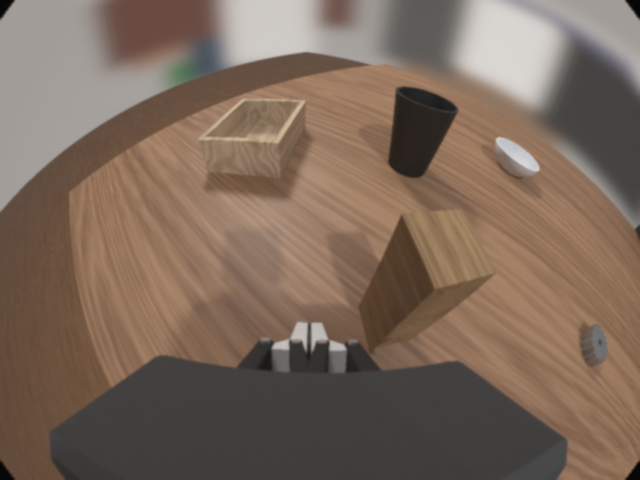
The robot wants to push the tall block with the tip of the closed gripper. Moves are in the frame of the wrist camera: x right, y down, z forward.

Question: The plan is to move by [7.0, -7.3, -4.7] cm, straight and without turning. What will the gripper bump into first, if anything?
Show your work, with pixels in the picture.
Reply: Path of the gripper's tip: [309, 334] to [456, 211]
Height above the table: 0.8 cm to 9.2 cm
After 2.5 cm, a finger hits the tall block at [402, 321].
Answer: The tall block
